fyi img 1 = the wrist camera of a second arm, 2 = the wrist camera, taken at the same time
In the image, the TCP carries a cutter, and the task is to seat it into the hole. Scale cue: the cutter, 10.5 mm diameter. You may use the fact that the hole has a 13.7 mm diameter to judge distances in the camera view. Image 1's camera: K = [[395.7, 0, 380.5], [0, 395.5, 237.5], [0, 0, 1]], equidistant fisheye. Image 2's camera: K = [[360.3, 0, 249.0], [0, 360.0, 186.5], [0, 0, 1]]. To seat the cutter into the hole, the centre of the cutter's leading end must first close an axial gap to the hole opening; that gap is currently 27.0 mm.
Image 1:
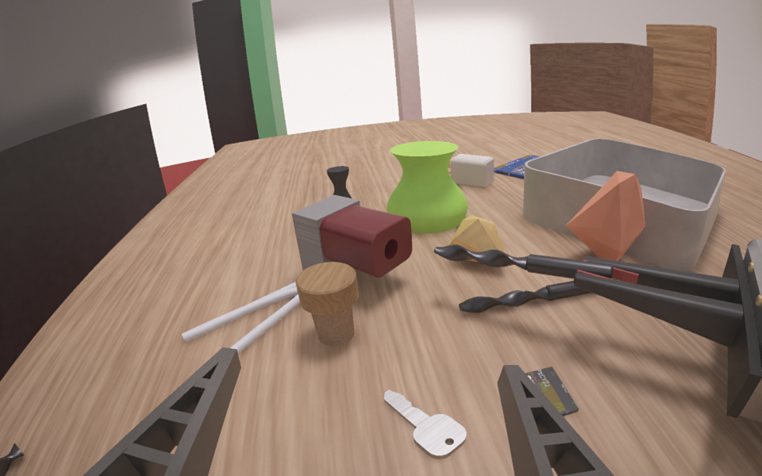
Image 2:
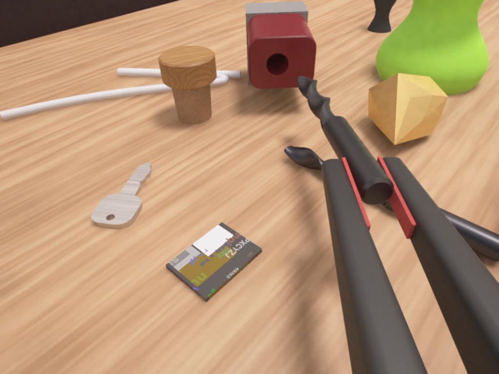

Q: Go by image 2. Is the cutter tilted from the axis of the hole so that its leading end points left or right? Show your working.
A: Leading end at [305, 81]
50 mm back along its center line: [329, 117]
If it were straight, that would be at [320, 127]
The difference has a component of 10.5 px right
At about 2.33 px/mm, that's 10.5 / 2.33 = 4.5 mm
Its tail end leans asin(4.5 / 50) = 5° that way, so its leading end points left
=> Left

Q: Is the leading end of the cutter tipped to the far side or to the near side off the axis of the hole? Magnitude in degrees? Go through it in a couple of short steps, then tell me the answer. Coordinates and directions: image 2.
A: Leading end at [305, 81]
50 mm back along its center line: [329, 117]
If it were straight, that would be at [320, 127]
The difference has a component of 7.1 px to the near side
At about 1.94 px/mm, that's 7.1 / 1.94 = 3.7 mm
Its tail end leans asin(3.7 / 50) = 4° that way, so its leading end points to the far side
=> Far side, 4°

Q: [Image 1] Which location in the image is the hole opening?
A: [391, 249]

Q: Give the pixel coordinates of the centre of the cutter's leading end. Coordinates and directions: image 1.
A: [437, 250]

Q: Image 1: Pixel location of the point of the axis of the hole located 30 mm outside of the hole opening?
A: [429, 260]

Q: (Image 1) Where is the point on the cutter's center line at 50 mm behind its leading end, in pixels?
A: [512, 260]

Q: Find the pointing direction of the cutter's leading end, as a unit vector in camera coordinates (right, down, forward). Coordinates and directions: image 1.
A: [-0.79, -0.10, 0.61]

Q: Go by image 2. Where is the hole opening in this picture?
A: [277, 64]

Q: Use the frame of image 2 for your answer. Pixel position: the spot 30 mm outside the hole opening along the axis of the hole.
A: [281, 85]

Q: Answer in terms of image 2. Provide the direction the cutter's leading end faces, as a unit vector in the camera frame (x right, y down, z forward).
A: [-0.08, -0.56, 0.83]

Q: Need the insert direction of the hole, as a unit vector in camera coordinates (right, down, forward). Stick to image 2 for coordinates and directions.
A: [-0.01, -0.64, 0.77]

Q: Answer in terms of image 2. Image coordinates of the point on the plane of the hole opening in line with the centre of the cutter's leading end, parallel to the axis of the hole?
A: [299, 63]

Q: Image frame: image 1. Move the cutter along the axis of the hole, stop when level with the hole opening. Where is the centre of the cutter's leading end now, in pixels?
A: [403, 240]

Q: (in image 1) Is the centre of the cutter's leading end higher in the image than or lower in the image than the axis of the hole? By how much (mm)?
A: Higher, 7.7 mm

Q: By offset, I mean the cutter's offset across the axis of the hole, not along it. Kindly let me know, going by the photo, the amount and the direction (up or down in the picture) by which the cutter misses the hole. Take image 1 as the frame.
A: Up, 7.7 mm

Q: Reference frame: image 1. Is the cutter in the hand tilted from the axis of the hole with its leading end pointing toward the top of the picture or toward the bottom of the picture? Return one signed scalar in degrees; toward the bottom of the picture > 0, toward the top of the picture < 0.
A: 7

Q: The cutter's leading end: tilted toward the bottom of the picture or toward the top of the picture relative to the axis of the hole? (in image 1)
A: Down
